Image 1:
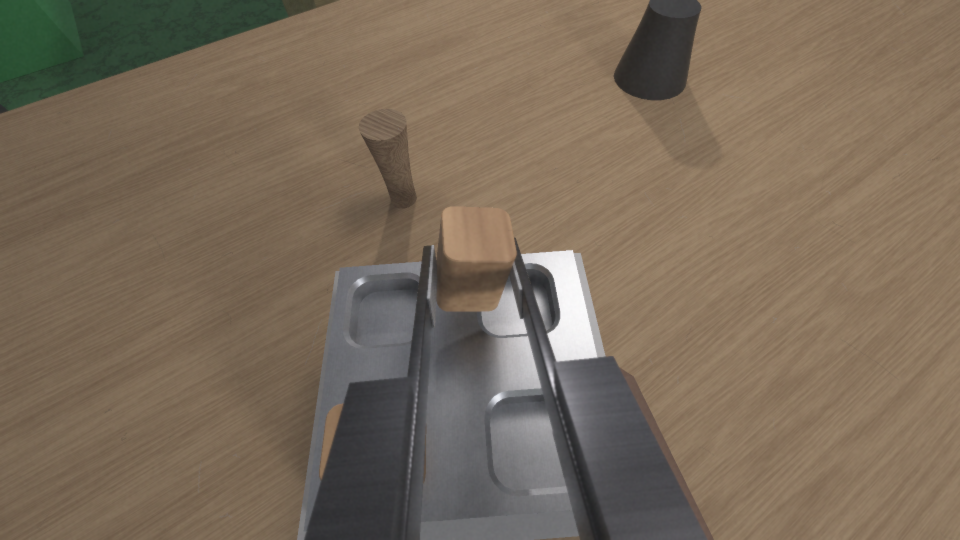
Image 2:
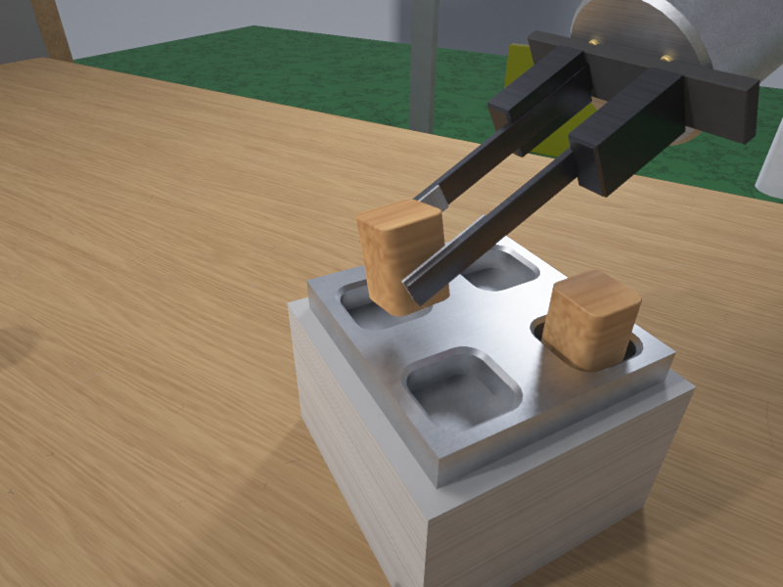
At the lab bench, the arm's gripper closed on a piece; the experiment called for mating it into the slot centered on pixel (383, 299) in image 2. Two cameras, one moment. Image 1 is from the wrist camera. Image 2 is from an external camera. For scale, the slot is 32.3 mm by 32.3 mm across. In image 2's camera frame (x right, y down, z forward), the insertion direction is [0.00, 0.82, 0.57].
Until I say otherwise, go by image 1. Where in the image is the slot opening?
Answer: [516, 298]

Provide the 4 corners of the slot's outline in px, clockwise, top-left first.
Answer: [478, 270], [547, 265], [559, 329], [483, 335]

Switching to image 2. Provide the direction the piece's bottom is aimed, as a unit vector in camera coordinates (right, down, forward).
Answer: [0.13, 0.89, 0.44]

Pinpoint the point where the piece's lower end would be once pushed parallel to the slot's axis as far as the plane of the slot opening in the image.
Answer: [408, 327]

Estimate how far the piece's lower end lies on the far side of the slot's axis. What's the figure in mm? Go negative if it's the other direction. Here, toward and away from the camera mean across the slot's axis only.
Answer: -18.9

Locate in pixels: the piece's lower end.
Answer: [409, 296]

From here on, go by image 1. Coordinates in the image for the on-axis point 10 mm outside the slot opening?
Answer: [517, 287]

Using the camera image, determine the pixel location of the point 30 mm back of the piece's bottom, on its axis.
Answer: [476, 239]

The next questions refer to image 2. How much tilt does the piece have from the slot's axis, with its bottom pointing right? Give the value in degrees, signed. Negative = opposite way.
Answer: 8

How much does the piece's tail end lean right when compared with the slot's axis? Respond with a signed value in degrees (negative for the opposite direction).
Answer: -8

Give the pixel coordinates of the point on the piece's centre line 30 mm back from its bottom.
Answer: [399, 222]

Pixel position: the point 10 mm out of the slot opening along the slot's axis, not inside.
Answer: [383, 280]

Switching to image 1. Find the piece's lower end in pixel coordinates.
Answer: [466, 285]

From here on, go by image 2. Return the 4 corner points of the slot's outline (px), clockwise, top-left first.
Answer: [333, 290], [398, 272], [435, 309], [366, 331]

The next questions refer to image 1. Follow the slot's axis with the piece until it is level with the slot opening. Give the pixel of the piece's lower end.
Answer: [468, 302]

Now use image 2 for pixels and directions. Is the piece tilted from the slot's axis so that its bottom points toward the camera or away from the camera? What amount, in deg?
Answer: Toward, 8°

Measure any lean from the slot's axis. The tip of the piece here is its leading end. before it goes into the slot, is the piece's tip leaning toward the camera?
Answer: yes

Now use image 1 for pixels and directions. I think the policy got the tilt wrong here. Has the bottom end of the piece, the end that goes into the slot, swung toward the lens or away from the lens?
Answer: toward

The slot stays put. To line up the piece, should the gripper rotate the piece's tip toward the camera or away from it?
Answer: Rotate the tip 4° away from the camera.

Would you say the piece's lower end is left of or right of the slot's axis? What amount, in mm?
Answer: Left, 21.5 mm

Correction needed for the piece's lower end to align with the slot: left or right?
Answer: Right
